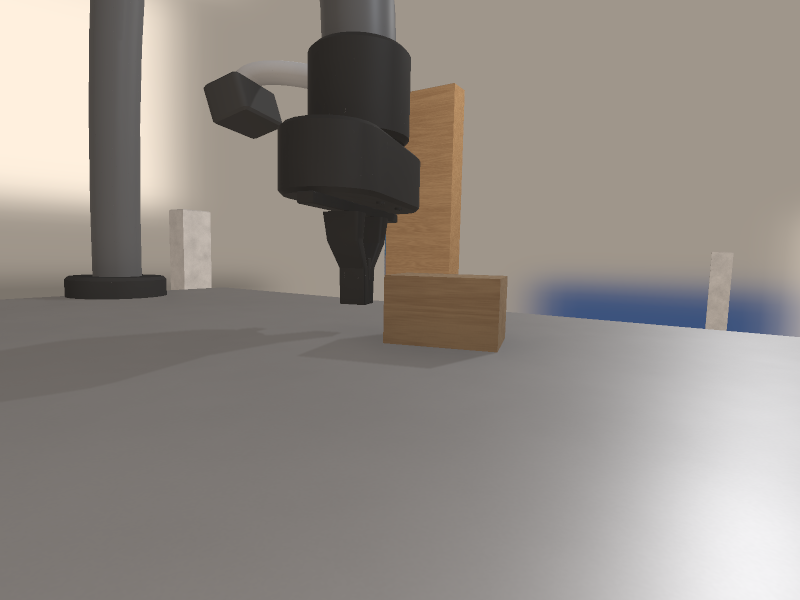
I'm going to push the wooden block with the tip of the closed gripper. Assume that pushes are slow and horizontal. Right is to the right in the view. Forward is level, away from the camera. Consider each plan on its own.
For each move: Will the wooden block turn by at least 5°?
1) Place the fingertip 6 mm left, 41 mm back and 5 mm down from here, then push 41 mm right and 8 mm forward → No.
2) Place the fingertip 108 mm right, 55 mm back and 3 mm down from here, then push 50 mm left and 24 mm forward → No.
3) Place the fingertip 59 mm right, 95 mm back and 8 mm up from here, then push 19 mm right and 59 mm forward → Yes.
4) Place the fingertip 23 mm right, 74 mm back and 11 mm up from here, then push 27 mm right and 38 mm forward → No.
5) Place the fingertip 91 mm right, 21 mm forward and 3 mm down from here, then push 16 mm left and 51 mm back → Yes.
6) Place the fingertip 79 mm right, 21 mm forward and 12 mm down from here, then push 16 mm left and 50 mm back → Yes.
